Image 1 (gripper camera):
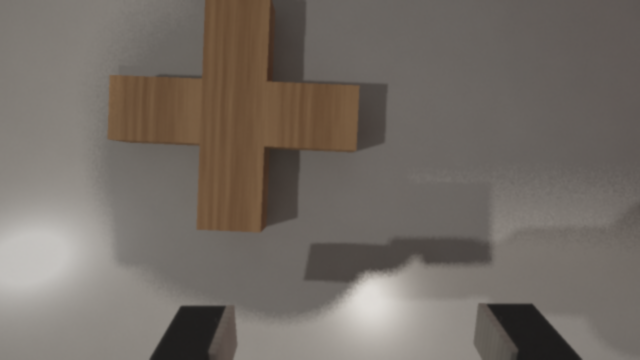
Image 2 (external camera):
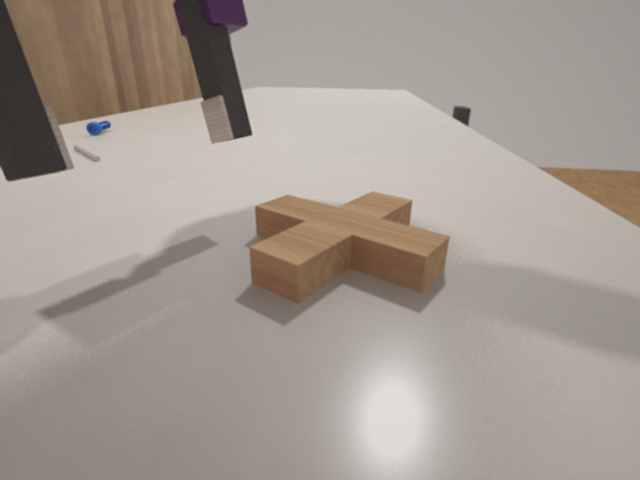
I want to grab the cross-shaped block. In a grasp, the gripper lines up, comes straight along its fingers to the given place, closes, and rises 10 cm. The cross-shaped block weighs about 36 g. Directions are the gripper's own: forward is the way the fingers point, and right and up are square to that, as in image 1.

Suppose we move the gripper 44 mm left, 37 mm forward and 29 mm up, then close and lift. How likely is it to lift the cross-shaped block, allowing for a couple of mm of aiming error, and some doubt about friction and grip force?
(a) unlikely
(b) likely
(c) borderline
c

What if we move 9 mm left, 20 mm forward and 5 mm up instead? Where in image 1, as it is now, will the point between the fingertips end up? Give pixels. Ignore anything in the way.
(324, 275)

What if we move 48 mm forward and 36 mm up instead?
(346, 171)
